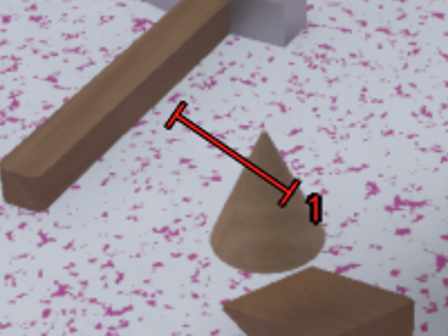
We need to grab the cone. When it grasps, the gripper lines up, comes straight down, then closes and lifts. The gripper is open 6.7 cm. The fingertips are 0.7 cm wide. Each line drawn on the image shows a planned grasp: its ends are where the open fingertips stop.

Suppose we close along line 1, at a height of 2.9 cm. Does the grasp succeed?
Yes
